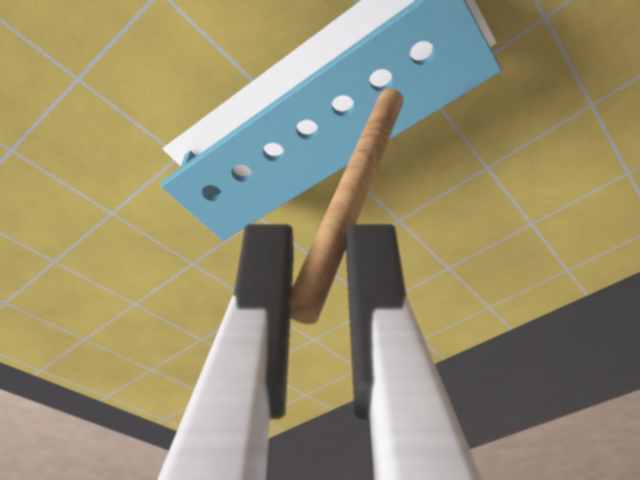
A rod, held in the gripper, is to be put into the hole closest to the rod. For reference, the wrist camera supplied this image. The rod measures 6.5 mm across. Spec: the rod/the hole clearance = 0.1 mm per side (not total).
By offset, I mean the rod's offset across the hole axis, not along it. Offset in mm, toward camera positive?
3 mm

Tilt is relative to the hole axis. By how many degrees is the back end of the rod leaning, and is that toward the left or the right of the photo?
19°, toward the left.

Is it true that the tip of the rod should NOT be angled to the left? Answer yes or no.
no

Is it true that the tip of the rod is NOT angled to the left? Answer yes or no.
yes

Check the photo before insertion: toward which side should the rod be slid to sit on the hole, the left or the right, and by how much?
The left, 2 mm

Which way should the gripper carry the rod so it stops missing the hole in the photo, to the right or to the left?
It should carry it to the left.

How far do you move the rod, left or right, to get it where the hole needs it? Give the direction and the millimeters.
2 mm left
